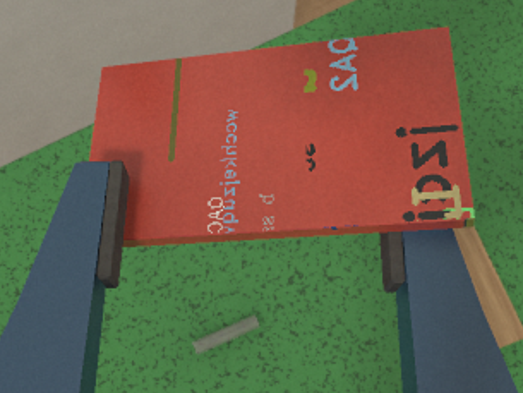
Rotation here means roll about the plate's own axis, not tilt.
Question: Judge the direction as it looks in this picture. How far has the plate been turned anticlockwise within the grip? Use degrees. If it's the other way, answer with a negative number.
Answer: 14
